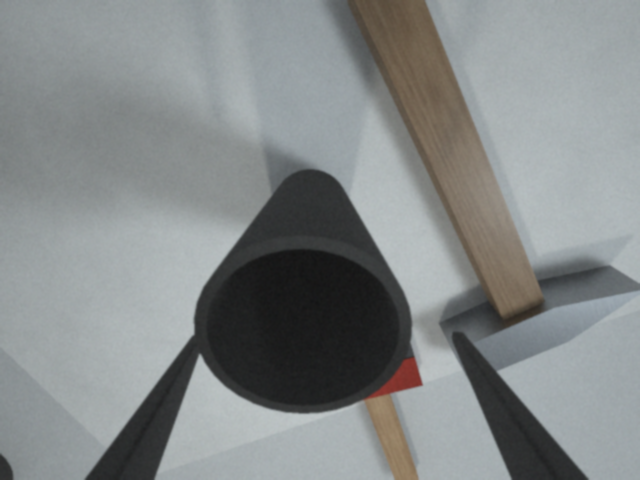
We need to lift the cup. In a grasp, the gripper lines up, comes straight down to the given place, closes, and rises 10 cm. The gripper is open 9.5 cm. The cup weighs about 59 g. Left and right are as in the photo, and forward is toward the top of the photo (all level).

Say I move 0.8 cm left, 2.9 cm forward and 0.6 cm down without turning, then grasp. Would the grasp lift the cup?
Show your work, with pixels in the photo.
Open fingertips: (177, 263) and (436, 261)
Their height above the table: 7.8 cm
Way in: clear.
The fingers overlap it by 3.7 cm from their tips.
Width at the pads: 5.9 cm
Once gripped, the pads press on it head-on.
Weight: about 59 g
Center of mass: (308, 247), 0.4 cm horizontally from the middle of where it's gripped
The pads can hold that.
Answer: Yes

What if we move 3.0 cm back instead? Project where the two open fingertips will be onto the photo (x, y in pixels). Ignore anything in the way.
(213, 396) and (440, 394)

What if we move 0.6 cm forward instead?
(200, 324) and (452, 321)

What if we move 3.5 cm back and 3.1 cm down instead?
(231, 354) and (420, 352)

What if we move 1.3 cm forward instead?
(199, 308) and (457, 306)

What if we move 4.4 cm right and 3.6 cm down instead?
(319, 287) and (519, 286)

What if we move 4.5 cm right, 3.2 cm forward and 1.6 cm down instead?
(321, 242) and (565, 240)
